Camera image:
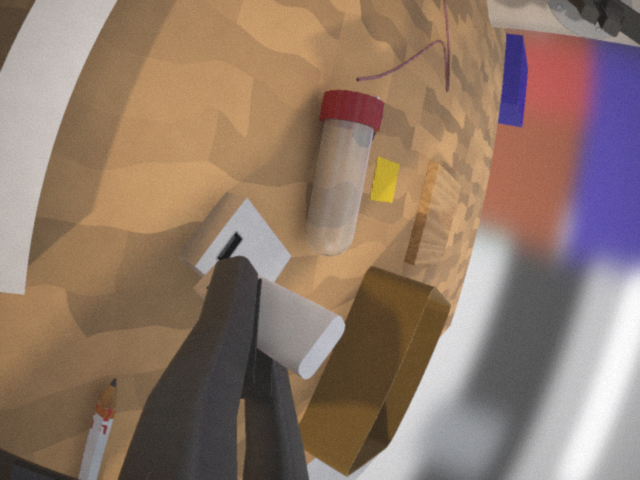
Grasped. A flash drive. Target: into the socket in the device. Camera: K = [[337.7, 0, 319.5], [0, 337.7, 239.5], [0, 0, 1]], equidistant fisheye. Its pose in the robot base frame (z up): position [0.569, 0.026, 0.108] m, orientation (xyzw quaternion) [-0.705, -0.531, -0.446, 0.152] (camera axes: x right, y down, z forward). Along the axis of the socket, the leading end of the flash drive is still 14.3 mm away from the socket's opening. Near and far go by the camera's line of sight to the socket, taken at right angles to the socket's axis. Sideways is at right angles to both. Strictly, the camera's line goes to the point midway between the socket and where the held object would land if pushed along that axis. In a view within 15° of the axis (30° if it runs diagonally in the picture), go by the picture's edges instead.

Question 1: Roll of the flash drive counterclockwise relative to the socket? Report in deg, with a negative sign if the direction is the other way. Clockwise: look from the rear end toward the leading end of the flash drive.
-8

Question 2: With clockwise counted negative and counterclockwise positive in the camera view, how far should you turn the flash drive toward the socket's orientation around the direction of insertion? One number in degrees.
+8°

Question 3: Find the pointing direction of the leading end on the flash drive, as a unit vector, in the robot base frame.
[0.00, 0.04, -1.00]

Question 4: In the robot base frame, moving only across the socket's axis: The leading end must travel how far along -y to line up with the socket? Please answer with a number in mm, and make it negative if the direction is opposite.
-19.5

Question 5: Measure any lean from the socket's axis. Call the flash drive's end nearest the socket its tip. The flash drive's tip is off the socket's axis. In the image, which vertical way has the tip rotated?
Up

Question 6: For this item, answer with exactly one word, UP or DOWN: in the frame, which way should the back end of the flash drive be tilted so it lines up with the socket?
UP

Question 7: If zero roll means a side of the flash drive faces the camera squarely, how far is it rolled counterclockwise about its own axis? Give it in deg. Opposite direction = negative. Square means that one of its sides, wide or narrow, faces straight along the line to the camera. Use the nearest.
-13

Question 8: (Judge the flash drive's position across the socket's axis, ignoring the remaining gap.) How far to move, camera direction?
15.3 mm away from the camera.

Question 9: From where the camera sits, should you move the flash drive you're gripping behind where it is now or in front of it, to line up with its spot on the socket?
Behind

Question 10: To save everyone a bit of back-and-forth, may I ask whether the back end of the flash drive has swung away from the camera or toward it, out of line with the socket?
Toward

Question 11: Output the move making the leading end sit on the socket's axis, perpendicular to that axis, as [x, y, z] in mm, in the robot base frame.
[2.9, 19.5, 0.0]

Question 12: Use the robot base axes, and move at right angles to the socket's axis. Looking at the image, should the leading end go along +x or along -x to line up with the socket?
+x
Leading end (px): (208, 278)
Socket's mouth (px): (229, 248)
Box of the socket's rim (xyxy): [216, 231, 242, 265]
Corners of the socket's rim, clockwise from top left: (236, 231), (242, 239), (223, 265), (216, 258)
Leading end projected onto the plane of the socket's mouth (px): (185, 264)
